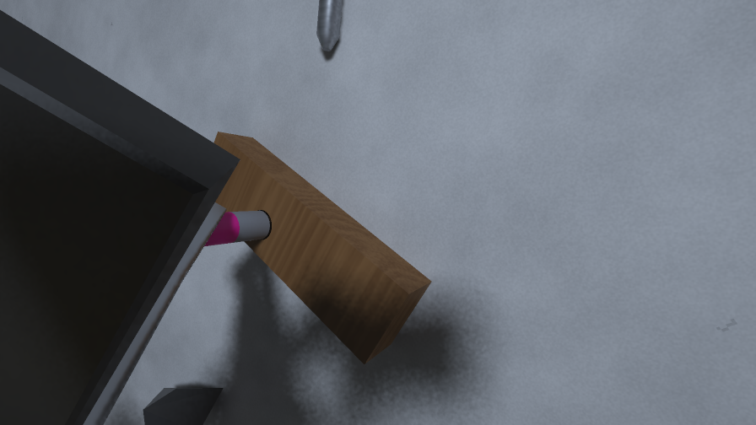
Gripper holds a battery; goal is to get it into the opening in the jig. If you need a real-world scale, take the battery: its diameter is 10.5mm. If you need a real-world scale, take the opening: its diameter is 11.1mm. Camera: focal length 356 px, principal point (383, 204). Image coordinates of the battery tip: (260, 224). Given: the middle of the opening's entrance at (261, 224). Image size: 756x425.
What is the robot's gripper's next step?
It's lined up and straight, so guide it straight in.
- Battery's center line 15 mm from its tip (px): (224, 227)
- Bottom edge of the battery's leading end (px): (261, 238)
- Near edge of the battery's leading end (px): (270, 223)
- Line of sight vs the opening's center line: 49 degrees
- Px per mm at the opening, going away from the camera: 1.9
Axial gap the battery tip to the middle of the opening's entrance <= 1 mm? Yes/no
Yes
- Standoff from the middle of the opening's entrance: 0.2 mm
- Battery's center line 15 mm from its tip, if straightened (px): (224, 228)
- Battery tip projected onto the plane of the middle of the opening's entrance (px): (260, 224)
